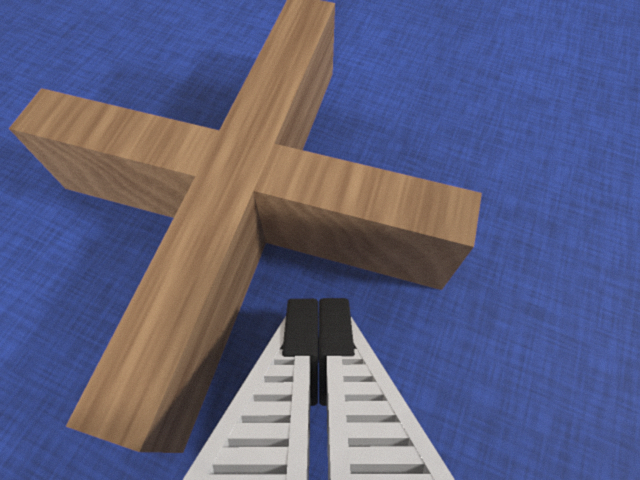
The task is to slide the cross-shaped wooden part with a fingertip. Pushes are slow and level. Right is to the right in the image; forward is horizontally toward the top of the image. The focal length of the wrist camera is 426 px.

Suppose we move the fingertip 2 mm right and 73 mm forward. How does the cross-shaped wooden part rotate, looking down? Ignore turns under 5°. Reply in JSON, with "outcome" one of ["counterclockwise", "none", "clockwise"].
{"outcome": "counterclockwise"}
